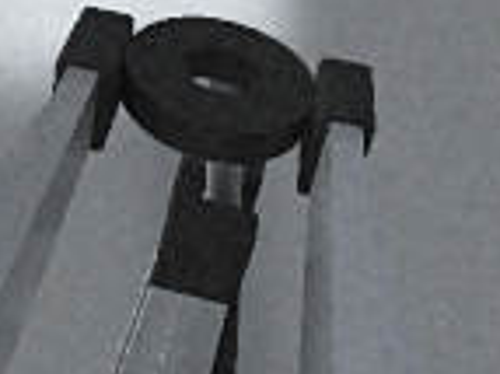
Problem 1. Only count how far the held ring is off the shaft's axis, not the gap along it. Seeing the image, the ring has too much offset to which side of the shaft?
The left
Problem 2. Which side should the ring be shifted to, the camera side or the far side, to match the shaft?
The far side, 9.6 mm.
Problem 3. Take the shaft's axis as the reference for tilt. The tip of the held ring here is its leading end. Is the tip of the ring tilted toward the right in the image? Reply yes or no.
no
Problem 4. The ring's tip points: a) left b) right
a
